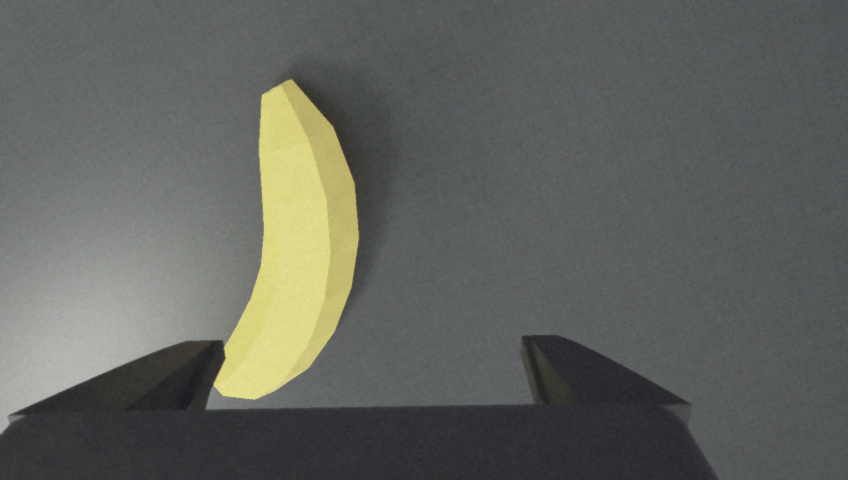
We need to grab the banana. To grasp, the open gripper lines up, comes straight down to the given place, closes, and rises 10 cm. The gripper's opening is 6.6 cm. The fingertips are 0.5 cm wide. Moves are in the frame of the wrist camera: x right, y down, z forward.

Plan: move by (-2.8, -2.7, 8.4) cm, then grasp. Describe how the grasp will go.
It's held firmly, and lifts cleanly.

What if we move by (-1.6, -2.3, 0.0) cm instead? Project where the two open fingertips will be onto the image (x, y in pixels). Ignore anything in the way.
(152, 245) and (448, 241)

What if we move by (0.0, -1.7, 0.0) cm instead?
(225, 274) and (520, 270)
